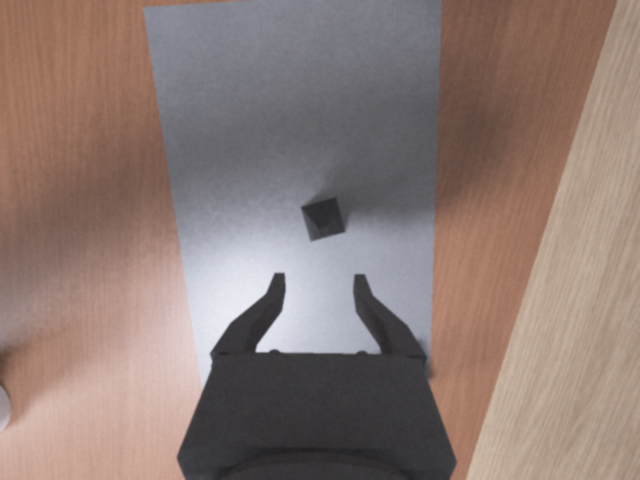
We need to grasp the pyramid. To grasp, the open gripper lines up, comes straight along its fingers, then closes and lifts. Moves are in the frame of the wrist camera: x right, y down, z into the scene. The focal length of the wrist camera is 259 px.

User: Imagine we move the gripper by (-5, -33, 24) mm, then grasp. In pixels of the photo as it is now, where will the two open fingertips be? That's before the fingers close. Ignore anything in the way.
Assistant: (282, 230) and (342, 231)

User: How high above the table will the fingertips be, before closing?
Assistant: 51 mm

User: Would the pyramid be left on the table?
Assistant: No.
